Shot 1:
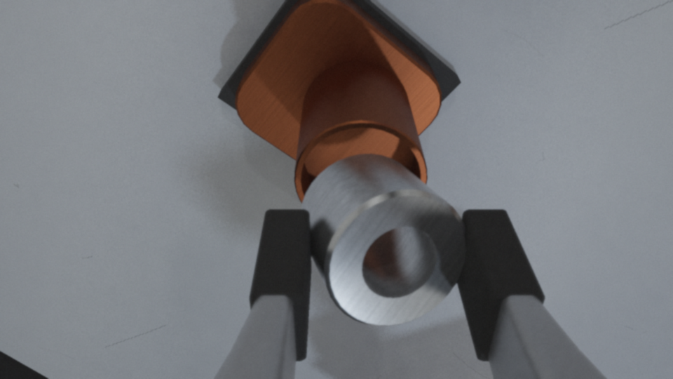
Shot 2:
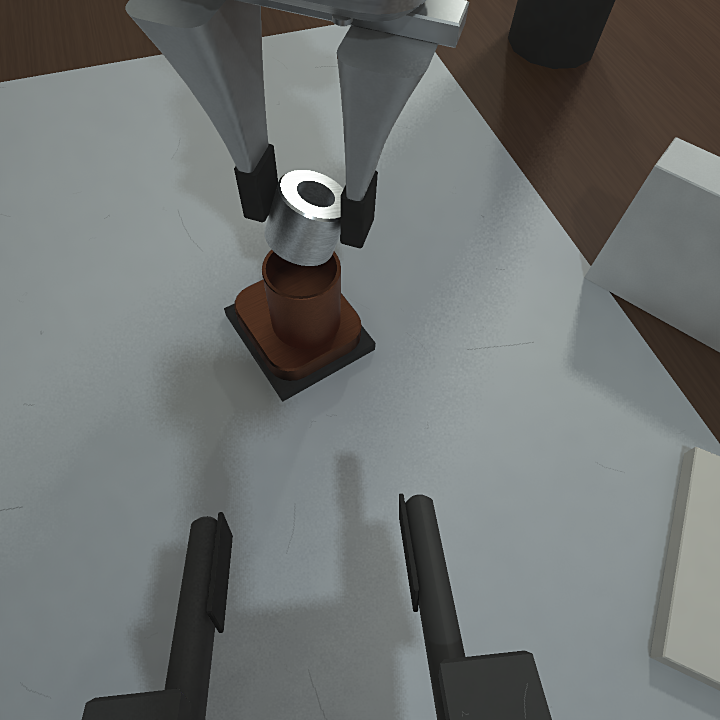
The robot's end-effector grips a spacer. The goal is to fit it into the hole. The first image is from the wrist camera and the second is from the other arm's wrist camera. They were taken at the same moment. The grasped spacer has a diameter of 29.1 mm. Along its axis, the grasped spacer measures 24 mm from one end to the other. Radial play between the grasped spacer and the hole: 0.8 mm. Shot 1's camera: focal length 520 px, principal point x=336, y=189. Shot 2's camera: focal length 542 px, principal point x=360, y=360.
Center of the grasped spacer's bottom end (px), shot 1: x=361, y=214
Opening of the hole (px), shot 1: x=360, y=181
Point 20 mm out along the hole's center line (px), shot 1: x=364, y=230
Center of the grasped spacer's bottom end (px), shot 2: x=299, y=240
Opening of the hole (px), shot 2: x=301, y=267
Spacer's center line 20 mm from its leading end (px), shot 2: x=313, y=201
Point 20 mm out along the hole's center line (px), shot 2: x=298, y=235
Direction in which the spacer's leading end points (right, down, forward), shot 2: [-0.35, 0.57, 0.74]
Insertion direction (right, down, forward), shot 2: [-0.04, 0.49, 0.87]
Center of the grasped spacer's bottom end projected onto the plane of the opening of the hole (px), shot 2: x=301, y=264
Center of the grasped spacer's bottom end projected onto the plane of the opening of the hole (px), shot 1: x=359, y=177

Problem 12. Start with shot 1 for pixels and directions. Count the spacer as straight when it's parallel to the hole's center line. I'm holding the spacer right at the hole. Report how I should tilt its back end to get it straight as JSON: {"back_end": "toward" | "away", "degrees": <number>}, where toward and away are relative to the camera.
{"back_end": "away", "degrees": 12.0}

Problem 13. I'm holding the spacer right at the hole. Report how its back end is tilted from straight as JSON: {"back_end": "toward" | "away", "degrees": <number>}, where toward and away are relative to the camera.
{"back_end": "toward", "degrees": 12.0}

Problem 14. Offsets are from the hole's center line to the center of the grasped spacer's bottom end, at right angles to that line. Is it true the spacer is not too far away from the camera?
Yes

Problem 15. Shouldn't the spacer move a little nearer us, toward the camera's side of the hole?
No

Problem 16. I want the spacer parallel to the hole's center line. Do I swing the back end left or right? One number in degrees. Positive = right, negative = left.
-16.0

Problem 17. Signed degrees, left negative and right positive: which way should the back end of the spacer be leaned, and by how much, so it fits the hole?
-16.0°

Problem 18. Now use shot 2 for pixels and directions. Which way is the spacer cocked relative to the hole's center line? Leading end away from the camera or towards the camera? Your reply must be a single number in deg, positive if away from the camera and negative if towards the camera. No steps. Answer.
-5.7

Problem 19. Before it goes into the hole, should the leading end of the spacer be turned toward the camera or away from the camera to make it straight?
away
